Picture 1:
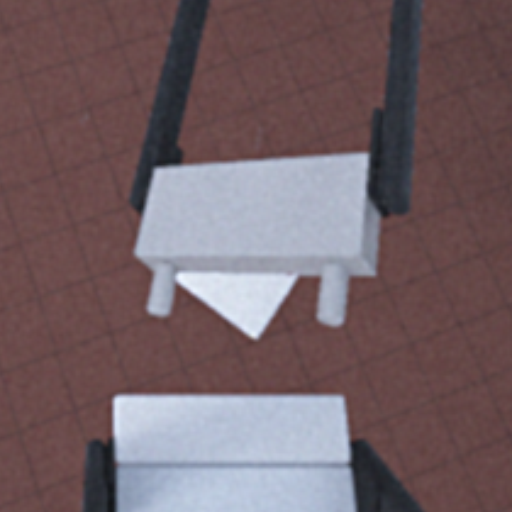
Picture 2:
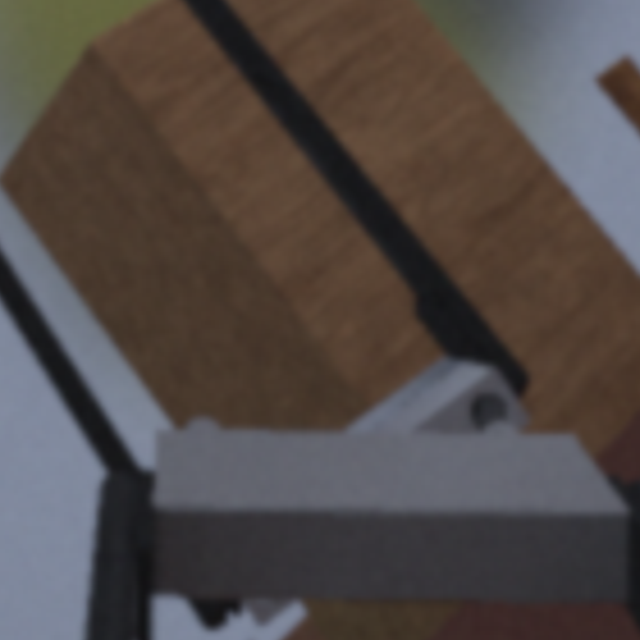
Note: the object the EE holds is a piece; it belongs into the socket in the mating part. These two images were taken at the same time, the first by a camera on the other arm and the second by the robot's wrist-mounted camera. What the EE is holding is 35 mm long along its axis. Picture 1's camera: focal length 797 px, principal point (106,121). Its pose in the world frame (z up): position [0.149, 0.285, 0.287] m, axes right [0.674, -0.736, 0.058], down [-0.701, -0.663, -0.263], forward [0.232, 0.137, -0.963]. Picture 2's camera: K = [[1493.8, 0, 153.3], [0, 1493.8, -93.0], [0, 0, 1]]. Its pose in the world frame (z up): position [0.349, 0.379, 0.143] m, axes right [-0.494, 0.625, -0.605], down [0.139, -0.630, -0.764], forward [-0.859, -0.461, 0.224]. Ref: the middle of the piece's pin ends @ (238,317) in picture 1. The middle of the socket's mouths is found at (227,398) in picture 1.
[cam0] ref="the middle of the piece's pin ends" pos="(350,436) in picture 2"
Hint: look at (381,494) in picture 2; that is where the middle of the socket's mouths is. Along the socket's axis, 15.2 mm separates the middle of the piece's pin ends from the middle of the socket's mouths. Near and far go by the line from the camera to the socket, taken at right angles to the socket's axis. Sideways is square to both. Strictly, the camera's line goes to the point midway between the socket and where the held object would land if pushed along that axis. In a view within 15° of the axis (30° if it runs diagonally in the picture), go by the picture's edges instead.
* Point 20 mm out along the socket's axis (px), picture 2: (424,519)
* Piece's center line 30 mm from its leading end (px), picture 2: (385,536)
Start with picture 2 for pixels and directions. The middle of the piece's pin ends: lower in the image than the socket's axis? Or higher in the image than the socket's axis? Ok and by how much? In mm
Higher, 4.8 mm
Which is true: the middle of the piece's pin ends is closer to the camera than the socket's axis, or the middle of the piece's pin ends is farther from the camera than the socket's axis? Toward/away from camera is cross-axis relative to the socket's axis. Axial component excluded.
Closer
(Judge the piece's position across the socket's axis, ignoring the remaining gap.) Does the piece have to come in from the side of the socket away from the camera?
No
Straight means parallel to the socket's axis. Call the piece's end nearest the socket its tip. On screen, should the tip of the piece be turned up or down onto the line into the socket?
down
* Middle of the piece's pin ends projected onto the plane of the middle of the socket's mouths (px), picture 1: (243,394)
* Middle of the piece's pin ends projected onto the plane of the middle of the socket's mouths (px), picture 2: (323,423)
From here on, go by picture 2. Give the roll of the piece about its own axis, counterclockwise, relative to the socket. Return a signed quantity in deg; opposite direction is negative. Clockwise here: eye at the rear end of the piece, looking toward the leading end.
-33
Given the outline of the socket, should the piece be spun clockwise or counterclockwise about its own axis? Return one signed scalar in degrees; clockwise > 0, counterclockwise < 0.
-33
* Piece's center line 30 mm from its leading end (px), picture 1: (259,189)
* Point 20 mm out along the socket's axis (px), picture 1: (221,303)
